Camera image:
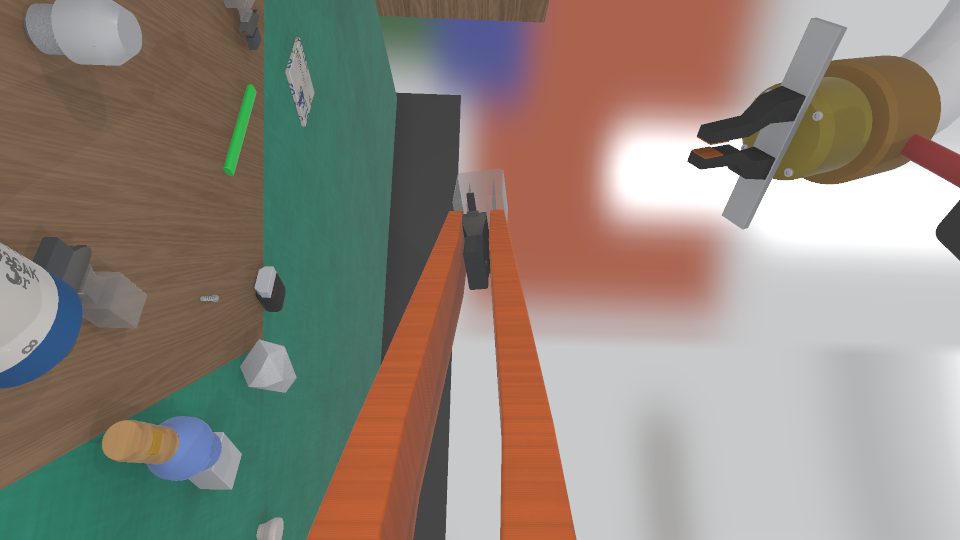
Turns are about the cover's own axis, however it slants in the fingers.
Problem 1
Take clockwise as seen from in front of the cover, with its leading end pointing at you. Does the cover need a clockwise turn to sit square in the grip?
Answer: no
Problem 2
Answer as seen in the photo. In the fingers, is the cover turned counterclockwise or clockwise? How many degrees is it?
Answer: counterclockwise, 5 deg
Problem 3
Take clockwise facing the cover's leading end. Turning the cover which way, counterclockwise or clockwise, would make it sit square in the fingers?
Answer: counterclockwise
